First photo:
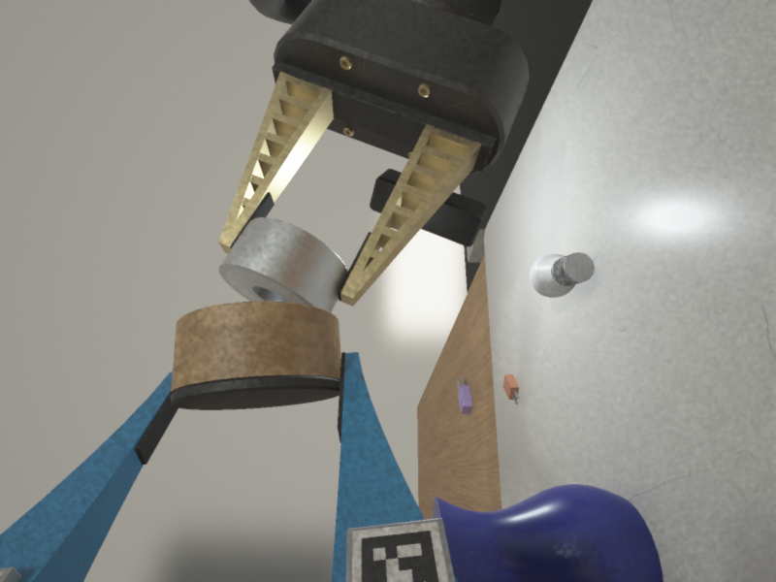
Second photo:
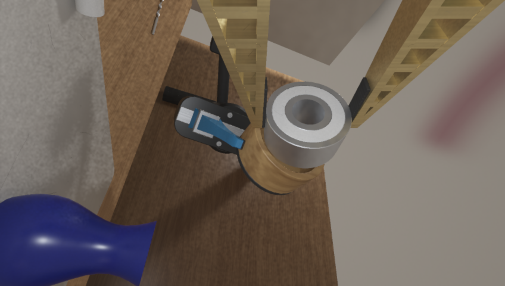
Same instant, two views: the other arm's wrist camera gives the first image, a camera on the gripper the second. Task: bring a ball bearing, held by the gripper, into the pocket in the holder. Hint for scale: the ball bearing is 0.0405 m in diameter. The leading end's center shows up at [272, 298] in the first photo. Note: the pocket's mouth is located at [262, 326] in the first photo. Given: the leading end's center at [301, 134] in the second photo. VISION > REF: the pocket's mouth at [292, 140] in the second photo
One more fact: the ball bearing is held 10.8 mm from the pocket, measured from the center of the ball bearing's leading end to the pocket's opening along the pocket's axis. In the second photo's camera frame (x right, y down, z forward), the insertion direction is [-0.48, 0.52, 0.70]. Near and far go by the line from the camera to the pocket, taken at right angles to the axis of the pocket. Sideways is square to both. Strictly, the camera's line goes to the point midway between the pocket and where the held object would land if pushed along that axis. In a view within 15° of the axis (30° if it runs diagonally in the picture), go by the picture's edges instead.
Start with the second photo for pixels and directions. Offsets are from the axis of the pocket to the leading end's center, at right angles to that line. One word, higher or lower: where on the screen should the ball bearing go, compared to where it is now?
higher
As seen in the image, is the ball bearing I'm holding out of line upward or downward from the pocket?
downward
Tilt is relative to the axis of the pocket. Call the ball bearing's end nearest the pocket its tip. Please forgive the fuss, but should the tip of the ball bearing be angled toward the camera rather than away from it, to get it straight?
Yes
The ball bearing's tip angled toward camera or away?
away
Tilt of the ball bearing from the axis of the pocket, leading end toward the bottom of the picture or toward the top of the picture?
down
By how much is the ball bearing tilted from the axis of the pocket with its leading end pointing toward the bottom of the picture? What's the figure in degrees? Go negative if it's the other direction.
18
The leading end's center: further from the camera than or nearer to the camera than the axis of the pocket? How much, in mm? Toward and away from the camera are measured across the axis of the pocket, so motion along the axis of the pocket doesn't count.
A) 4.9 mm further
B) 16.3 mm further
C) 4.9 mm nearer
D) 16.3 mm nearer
C
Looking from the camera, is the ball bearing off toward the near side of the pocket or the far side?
Near side
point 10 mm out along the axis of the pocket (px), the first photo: [262, 297]
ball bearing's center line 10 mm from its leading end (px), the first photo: [286, 275]
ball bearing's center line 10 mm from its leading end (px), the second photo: [304, 123]
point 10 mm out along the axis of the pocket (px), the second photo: [302, 130]
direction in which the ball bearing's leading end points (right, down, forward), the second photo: [0.00, 0.53, 0.85]
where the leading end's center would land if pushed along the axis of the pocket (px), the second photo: [289, 144]
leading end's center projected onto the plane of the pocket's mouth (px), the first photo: [273, 328]
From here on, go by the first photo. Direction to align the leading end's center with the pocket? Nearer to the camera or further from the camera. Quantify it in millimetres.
nearer, 3.6 mm
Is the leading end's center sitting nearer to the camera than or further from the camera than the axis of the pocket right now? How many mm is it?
further, 3.6 mm
